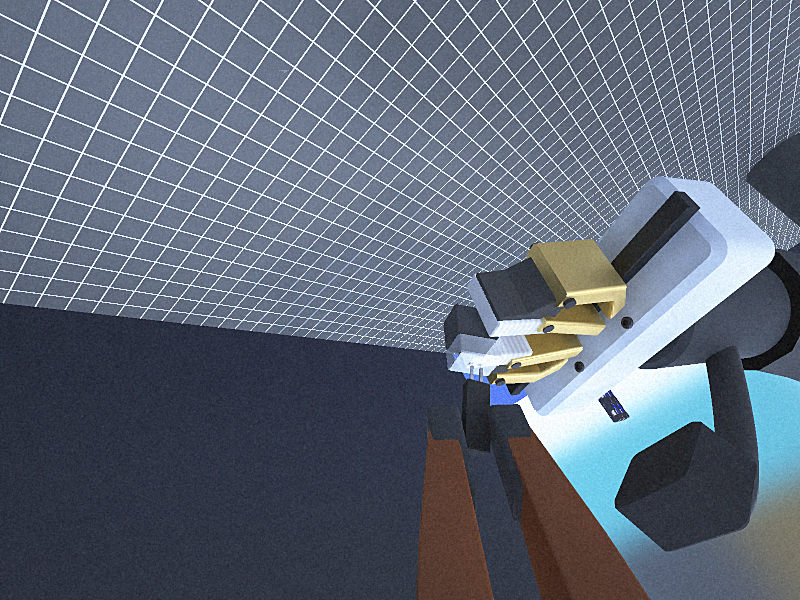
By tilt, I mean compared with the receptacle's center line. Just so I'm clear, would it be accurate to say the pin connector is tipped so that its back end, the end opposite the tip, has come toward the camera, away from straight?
Yes
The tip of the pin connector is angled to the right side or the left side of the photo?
It is angled to the right side.
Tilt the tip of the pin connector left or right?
Left
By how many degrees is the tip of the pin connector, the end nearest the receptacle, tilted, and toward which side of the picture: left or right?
8° to the right
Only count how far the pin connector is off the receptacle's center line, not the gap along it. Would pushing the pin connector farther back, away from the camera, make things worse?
No
